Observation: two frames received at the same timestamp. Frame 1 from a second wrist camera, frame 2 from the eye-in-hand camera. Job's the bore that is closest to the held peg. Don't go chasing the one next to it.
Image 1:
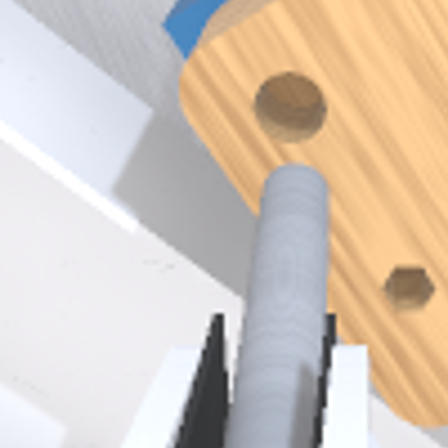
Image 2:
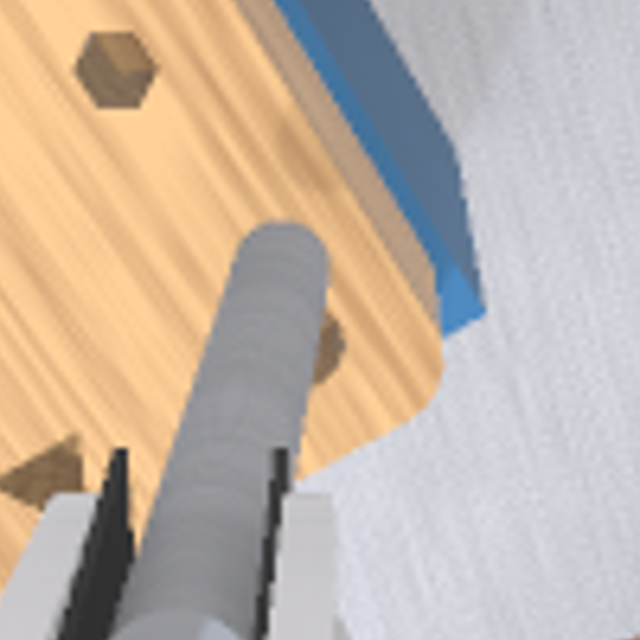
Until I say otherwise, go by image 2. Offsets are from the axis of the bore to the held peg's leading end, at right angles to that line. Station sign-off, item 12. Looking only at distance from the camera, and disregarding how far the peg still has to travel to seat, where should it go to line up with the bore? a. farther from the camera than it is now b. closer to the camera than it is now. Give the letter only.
a
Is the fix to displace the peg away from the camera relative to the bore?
Yes
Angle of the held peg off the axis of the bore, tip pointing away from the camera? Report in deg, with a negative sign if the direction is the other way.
-1
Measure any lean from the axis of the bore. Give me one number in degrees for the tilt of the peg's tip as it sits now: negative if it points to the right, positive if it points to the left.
-2°
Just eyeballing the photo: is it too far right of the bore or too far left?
It's too far left.
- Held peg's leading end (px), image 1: (295, 195)
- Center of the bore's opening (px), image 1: (290, 108)
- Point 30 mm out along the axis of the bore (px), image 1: (271, 187)
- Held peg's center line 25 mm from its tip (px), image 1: (289, 269)
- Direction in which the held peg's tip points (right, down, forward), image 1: [-0.05, -0.48, 0.88]
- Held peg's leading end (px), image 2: (282, 266)
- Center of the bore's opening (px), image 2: (295, 344)
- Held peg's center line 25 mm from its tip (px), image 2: (258, 363)
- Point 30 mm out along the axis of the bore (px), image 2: (282, 465)
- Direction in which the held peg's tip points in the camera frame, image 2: [0.02, -0.45, 0.89]
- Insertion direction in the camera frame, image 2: [-0.02, -0.44, 0.90]
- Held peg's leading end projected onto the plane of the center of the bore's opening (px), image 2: (285, 246)
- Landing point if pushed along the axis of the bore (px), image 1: (298, 178)
